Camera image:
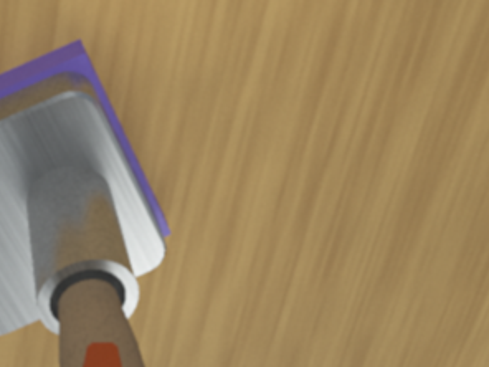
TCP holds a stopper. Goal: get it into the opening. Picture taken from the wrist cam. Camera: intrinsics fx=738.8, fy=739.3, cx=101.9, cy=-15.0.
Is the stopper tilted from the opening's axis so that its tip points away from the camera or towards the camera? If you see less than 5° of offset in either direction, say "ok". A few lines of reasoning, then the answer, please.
If it were straight, the stopper would be seen about 46° from end-on
It's seen about 49° from end-on
Its back end leans 49 - 46 = 3° away from the camera, so its tip points towards the camera
=> ok
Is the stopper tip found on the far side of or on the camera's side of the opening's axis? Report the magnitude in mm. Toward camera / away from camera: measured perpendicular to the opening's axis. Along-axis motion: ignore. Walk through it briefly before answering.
Tip at (88, 302), opening at (88, 300)
Gap along the axis ≈ 0.4 mm
Pushed straight in, it lands at (87, 300)
Its miss has a component of 0.4 px away from the camera
Scale that way ≈ 3.74 px/mm
Offset = 0.4 / 3.74 = 0.1 mm
=> Far side, 0.1 mm
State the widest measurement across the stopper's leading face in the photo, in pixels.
60 px
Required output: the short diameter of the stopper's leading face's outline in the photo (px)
42 px
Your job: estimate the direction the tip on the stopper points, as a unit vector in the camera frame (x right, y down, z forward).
[-0.18, -0.41, 0.89]
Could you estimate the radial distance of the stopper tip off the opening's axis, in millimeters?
0.1 mm
